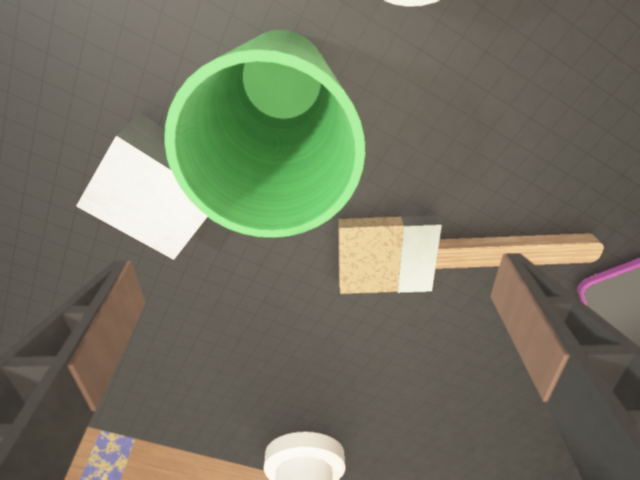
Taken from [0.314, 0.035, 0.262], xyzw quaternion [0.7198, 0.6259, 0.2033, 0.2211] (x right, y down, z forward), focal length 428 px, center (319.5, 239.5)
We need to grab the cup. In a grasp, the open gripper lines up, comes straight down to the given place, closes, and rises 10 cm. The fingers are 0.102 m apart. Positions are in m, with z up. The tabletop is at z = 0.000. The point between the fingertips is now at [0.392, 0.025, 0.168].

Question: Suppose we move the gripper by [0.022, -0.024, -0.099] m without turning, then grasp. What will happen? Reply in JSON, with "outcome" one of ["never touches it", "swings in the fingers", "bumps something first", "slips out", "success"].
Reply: {"outcome": "slips out"}

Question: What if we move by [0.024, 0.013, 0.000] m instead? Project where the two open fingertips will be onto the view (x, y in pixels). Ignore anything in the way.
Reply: [208, 335] and [531, 328]

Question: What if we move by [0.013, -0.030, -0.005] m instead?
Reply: [68, 313] and [391, 306]

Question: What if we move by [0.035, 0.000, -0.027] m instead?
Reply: [196, 304] and [462, 299]
